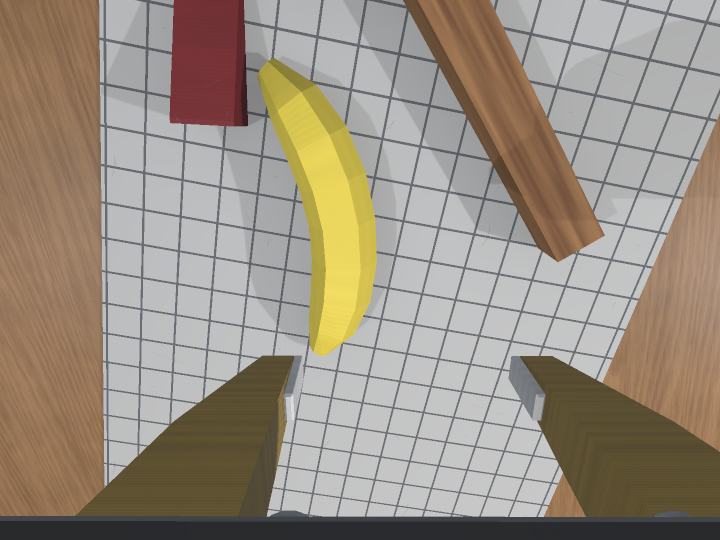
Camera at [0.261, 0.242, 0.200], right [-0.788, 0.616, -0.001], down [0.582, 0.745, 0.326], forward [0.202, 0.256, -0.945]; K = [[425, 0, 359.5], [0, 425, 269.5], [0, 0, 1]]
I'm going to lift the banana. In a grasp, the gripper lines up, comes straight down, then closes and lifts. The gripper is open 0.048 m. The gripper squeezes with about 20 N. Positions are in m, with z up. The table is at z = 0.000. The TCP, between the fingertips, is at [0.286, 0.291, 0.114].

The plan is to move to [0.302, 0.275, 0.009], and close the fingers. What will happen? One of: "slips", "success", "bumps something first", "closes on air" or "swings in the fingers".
success

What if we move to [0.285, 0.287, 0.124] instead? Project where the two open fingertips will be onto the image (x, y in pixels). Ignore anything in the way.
[287, 377] and [519, 378]

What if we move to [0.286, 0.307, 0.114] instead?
[344, 410] and [542, 410]
